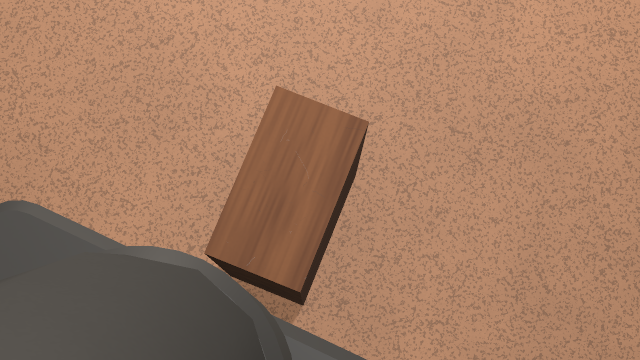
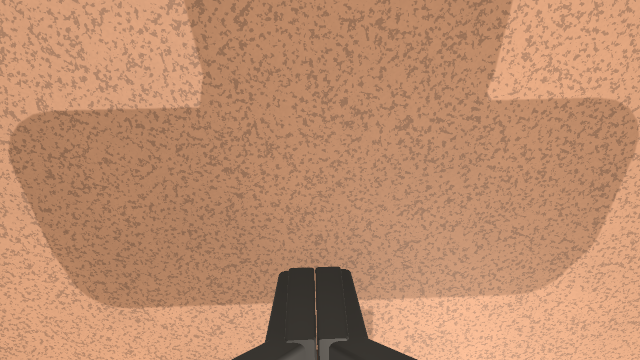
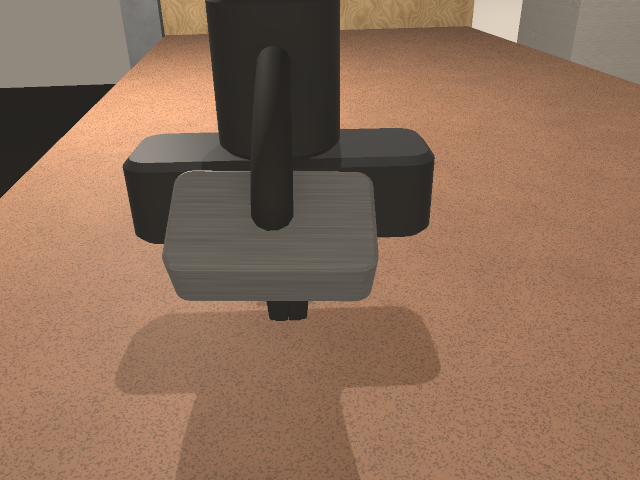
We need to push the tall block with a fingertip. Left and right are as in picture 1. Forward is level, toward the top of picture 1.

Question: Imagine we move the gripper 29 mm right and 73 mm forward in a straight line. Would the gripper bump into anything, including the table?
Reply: Yes
